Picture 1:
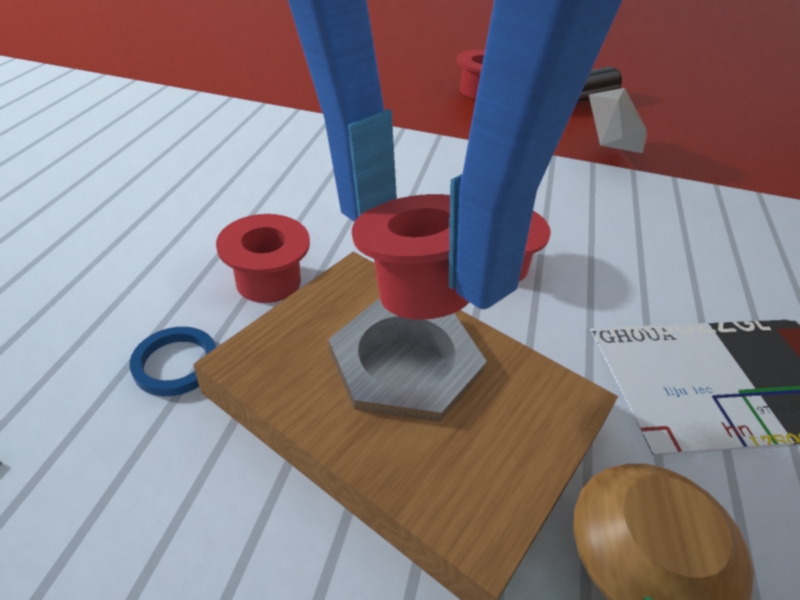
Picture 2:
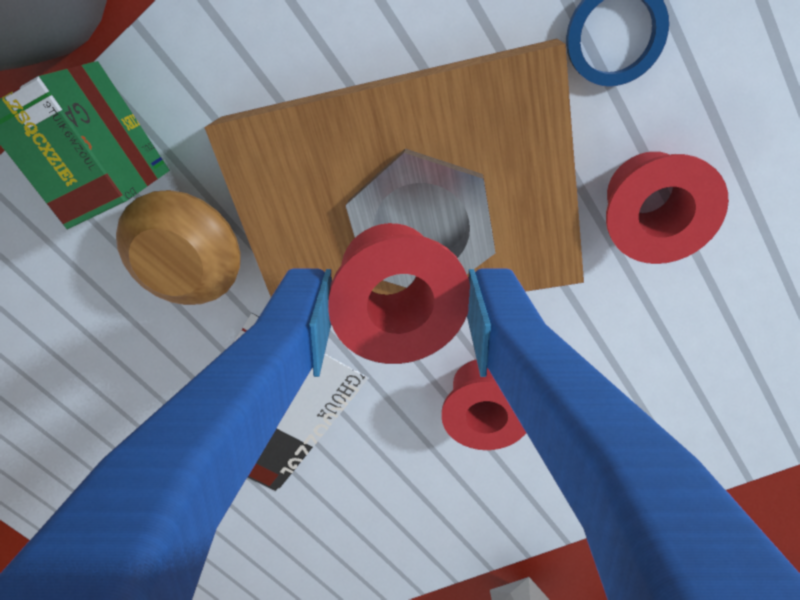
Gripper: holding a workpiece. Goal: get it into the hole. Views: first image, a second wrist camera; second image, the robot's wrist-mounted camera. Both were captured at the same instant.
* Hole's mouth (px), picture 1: [407, 350]
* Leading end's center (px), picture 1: [427, 291]
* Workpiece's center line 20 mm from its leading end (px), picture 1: [420, 223]
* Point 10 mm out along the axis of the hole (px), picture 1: [409, 327]
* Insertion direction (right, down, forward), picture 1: [-0.06, 0.73, 0.68]
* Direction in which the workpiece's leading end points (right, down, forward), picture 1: [0.11, 0.83, 0.54]
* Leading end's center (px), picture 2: [388, 267]
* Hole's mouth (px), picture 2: [421, 229]
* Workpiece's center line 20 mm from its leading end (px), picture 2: [400, 303]
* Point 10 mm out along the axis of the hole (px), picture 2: [419, 242]
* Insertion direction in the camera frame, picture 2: [0.08, -0.50, 0.86]
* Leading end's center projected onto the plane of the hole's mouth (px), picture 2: [398, 222]
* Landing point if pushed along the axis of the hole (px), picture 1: [417, 368]
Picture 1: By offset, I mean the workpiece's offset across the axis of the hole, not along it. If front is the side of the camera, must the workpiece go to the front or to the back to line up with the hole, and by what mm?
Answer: To the back, 6.6 mm.
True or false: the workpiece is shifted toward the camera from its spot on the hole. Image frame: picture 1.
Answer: True
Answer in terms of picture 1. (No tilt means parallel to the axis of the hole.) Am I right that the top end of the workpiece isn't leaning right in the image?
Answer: Yes
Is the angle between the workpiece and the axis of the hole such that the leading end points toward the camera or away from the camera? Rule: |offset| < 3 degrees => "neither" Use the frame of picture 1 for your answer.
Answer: Toward
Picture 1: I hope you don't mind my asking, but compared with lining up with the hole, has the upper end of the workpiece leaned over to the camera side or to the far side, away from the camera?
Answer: Far side
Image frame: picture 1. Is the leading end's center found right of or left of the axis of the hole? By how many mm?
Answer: Right, 3.7 mm
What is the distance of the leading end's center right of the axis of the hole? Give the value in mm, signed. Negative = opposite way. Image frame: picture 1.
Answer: +3.7
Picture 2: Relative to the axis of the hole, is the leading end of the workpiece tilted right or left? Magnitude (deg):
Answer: Left, 14 degrees
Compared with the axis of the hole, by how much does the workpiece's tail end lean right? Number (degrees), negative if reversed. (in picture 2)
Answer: +14
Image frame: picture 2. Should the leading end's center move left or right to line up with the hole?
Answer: Right
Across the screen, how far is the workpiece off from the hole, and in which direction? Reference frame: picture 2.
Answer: 7.5 mm to the left
